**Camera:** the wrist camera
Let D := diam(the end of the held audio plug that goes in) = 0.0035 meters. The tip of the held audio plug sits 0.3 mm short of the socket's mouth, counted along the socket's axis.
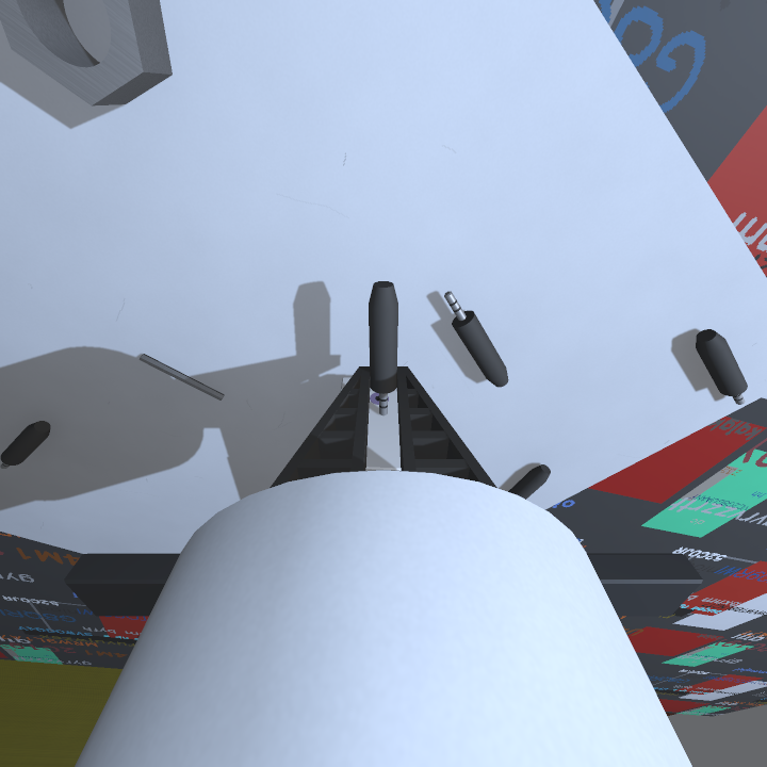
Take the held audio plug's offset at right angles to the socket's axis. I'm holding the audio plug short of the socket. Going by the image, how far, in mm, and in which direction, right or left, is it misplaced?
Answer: 2.3 mm, right

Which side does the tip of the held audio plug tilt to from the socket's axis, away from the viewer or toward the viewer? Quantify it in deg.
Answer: 5.0 degrees toward

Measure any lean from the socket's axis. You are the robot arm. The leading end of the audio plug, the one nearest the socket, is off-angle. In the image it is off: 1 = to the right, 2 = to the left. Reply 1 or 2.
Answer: 1

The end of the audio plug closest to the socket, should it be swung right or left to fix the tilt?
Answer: It should be swung left.

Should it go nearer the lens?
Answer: No

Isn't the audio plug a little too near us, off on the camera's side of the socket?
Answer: Yes

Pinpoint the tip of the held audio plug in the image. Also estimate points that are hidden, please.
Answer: (383, 413)

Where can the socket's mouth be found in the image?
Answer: (379, 398)

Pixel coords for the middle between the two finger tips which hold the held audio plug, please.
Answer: (383, 372)

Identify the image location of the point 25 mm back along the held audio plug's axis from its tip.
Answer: (383, 362)

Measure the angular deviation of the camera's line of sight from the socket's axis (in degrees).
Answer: 48.8

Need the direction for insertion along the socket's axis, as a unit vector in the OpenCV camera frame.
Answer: [-0.07, 0.78, 0.63]

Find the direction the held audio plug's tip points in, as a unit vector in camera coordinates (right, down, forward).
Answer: [0.00, 0.83, 0.55]

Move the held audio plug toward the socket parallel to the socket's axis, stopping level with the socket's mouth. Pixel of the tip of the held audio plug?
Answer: (383, 414)

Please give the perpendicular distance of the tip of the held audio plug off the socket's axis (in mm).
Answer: 10.2
